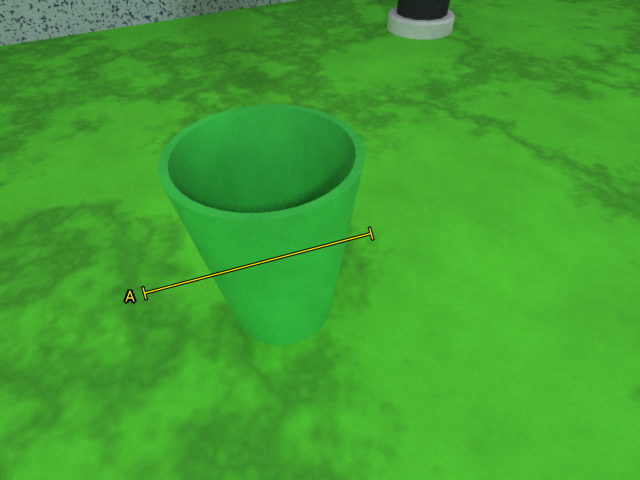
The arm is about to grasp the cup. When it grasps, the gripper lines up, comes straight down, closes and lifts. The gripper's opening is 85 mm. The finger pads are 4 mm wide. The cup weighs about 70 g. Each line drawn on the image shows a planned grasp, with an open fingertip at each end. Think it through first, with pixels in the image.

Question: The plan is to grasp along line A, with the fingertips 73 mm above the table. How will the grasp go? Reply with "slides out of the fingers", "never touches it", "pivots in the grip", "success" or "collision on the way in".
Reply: Open fingertips: (144, 293) and (371, 233)
Way in: clear.
The fingers overlap it by 25 mm from their tips.
They meet a corner or a slope.
That's too steep for friction to hold.
Answer: slides out of the fingers
